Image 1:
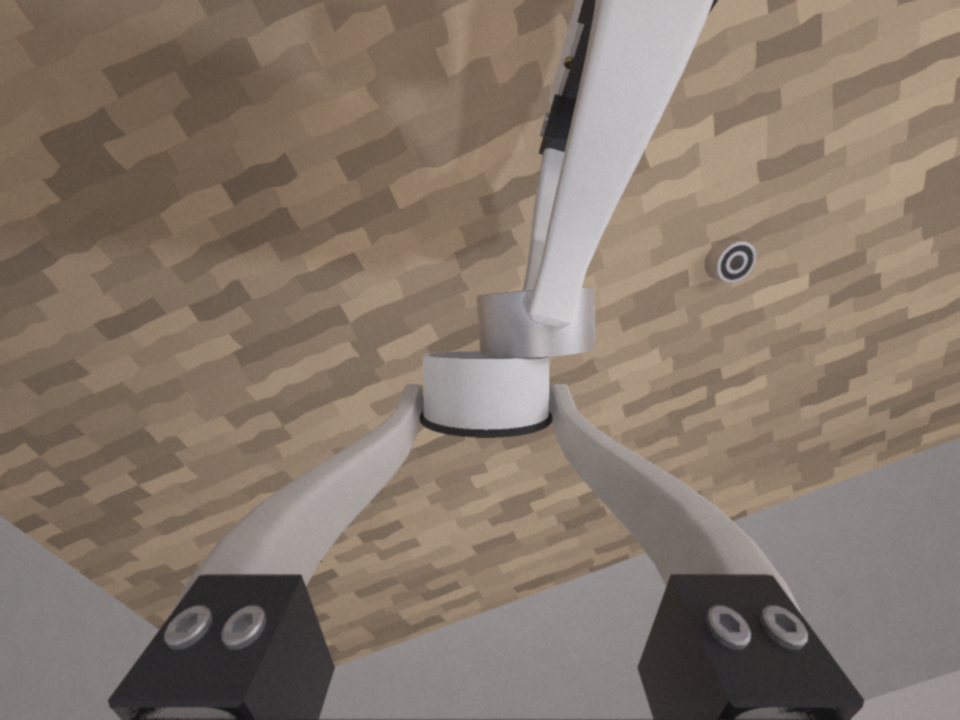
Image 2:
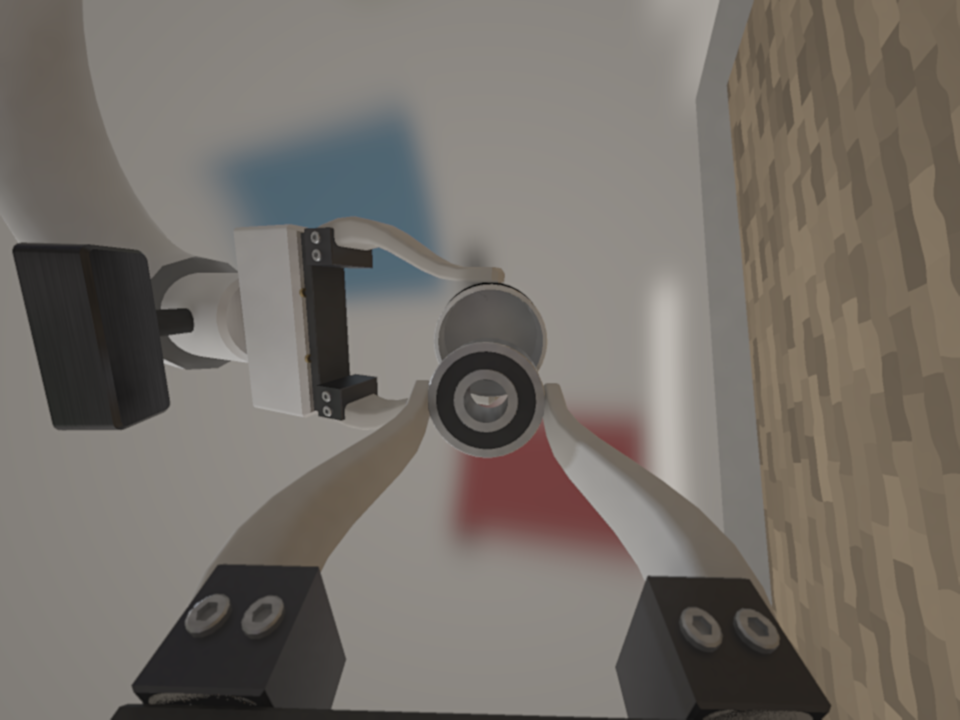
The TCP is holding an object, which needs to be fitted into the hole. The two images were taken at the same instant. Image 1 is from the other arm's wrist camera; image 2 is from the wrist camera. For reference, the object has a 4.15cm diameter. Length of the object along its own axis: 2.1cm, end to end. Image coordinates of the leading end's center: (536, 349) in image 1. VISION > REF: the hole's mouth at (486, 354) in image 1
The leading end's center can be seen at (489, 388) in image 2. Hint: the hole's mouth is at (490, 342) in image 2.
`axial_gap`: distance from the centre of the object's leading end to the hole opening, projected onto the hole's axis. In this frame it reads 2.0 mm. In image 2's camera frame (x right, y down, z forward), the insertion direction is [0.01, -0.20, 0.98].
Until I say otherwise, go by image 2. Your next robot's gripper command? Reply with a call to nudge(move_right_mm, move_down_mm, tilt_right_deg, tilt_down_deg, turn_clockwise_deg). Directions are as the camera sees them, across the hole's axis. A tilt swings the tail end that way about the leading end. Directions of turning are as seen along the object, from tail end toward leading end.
nudge(0.5, -18.5, 3, 4, 0)
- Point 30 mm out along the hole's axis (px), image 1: (486, 271)
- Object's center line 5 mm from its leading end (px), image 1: (535, 335)
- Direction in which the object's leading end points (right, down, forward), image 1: [0.07, 0.99, 0.15]
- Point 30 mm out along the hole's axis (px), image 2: (490, 357)
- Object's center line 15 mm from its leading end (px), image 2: (486, 397)
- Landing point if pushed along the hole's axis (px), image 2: (489, 387)
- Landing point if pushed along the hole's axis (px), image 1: (536, 354)
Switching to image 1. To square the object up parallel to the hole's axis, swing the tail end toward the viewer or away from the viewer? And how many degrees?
Away, 4°
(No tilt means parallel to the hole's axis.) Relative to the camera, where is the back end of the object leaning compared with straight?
Toward the camera
